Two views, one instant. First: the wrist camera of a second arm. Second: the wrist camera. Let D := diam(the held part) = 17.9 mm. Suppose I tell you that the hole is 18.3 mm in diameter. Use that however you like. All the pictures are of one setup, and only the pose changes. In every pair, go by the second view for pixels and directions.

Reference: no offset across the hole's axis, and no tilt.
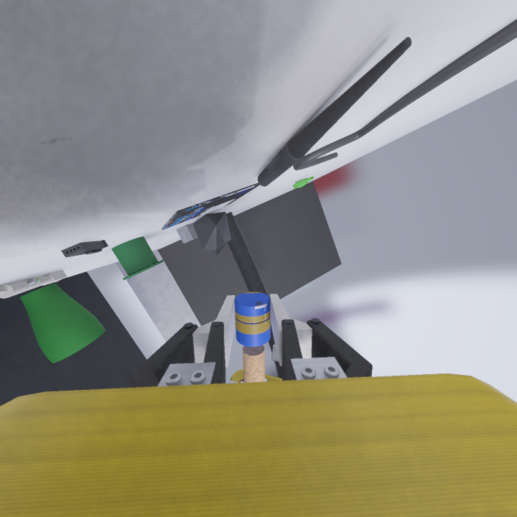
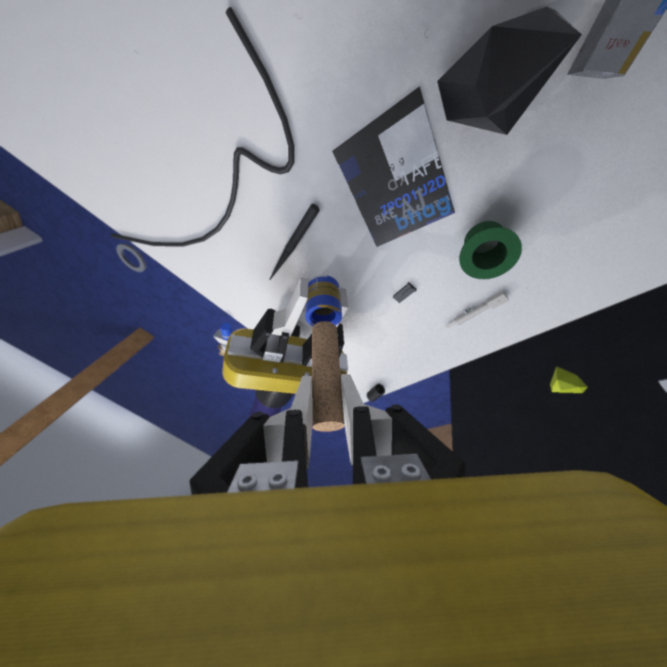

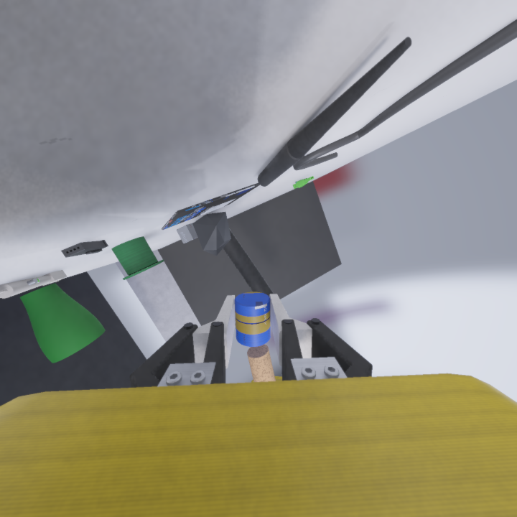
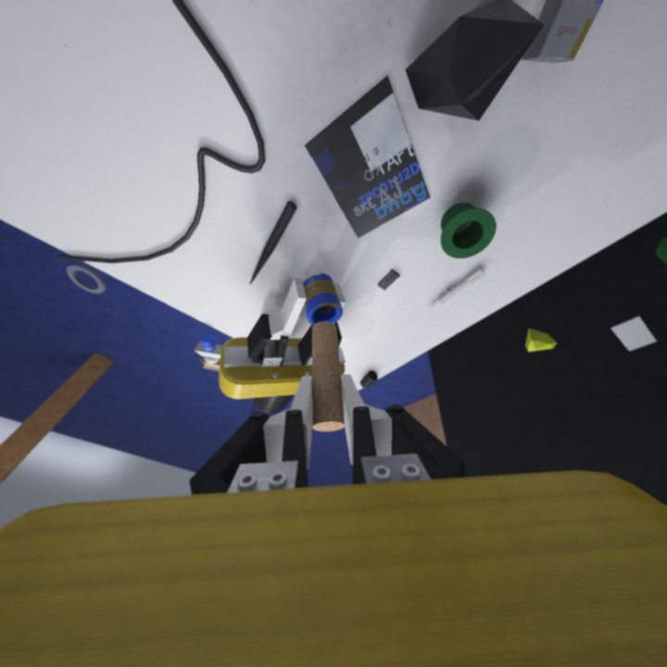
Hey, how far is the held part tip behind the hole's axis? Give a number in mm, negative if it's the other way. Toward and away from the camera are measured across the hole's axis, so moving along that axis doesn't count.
-0.6
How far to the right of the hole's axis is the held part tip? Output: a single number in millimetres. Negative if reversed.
-3.5
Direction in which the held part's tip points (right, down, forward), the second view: [-0.05, -0.80, 0.59]

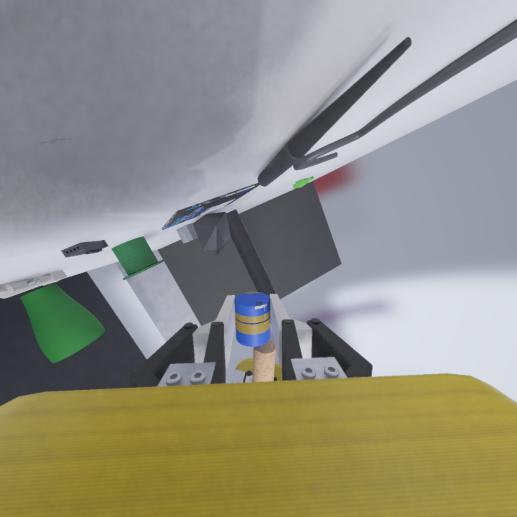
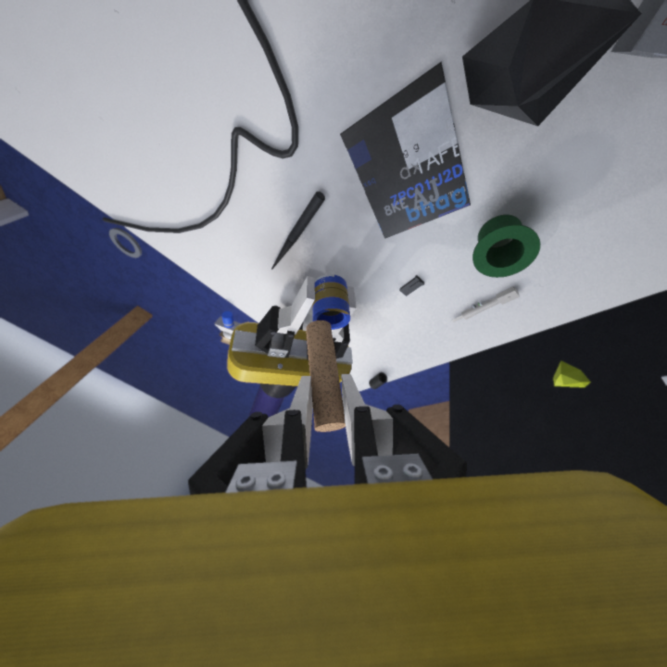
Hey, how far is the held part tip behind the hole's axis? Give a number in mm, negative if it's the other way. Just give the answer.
-0.3
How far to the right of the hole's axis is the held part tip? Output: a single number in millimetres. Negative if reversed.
-9.7
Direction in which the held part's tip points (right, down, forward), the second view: [-0.13, -0.83, 0.54]
